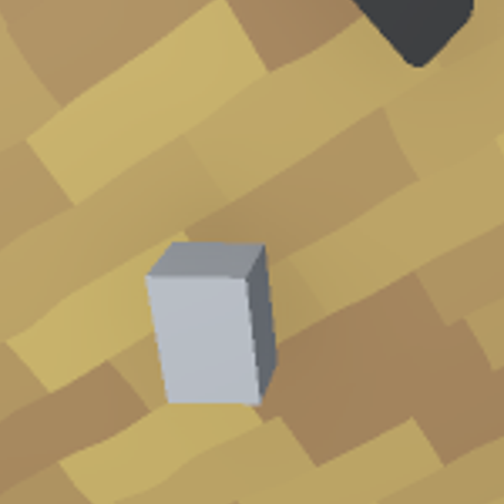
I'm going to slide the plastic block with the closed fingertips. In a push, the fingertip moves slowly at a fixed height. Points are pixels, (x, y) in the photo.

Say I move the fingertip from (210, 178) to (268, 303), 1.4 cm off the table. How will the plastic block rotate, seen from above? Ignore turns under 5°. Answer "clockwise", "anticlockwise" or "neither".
clockwise
